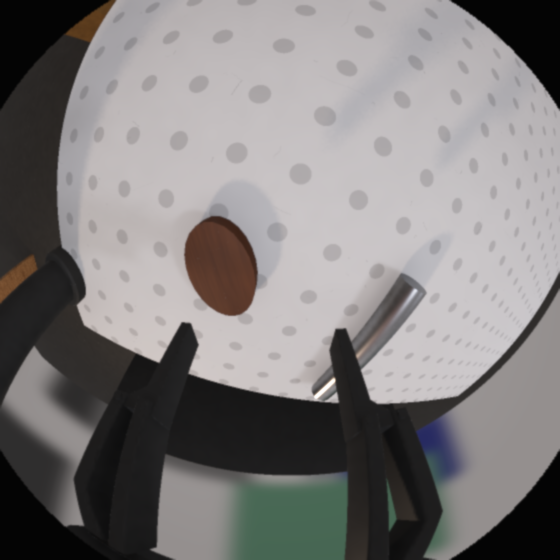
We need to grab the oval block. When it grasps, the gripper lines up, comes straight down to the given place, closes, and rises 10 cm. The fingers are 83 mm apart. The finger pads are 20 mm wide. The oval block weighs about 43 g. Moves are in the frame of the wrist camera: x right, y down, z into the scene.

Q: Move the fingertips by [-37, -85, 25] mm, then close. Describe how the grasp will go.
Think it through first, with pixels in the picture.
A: Open fingertips: [168, 215] and [271, 211]
Their height above the table: 11 mm
Way in: clear.
The fingers overlap it by 7 mm from their tips.
They only catch its edge, so the first finger pushes it aside.
Answer: A finger catches its edge, and pushes it aside.

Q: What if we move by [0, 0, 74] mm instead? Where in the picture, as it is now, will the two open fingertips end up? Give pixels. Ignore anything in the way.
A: [225, 314] and [312, 317]

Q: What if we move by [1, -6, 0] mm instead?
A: [196, 324] and [334, 329]

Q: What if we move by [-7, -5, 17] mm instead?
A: [194, 320] and [315, 326]

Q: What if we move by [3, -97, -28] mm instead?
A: [186, 161] and [346, 160]

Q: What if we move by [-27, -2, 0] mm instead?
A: [159, 328] and [286, 339]

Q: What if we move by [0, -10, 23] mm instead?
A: [207, 313] and [325, 317]

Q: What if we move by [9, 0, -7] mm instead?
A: [204, 338] and [349, 342]

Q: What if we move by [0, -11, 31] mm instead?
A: [210, 310] and [322, 314]
